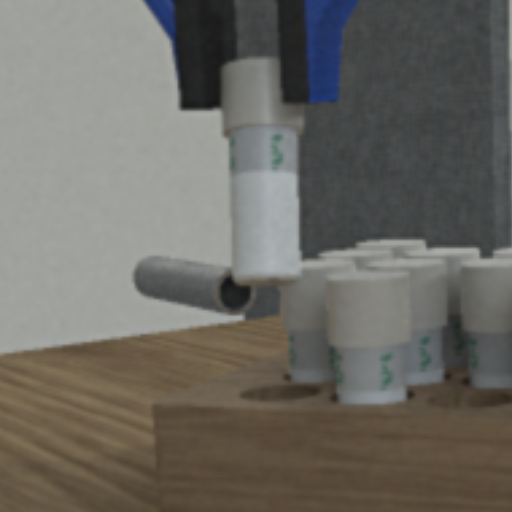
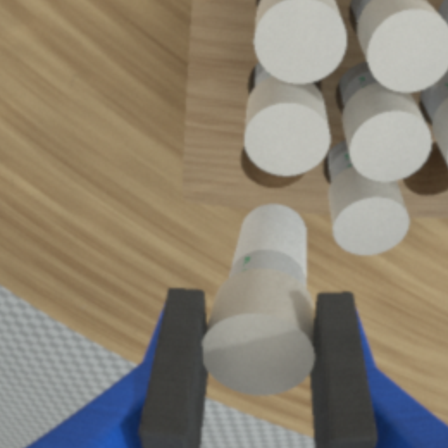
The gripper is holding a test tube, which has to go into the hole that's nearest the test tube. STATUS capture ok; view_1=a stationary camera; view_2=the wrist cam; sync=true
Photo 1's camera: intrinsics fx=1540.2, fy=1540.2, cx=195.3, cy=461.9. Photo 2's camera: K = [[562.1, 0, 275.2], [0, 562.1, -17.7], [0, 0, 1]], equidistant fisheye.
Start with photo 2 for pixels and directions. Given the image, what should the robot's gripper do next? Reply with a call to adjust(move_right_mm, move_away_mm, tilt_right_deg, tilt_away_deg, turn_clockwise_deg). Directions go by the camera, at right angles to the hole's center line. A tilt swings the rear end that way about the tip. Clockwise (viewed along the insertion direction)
adjust(0.4, -3.7, 3, 14, 0)
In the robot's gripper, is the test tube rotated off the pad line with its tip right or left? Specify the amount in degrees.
Right, 3.7°
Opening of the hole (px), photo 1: [280, 392]
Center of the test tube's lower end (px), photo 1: [266, 282]
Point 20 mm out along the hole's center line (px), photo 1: [275, 308]
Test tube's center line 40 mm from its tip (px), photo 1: [262, 107]
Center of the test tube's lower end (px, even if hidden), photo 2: [273, 231]
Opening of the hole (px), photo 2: [274, 160]
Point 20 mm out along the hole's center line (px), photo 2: [275, 203]
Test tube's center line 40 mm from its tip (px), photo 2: [261, 326]
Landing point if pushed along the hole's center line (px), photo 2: [273, 171]
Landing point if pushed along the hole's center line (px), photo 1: [272, 395]
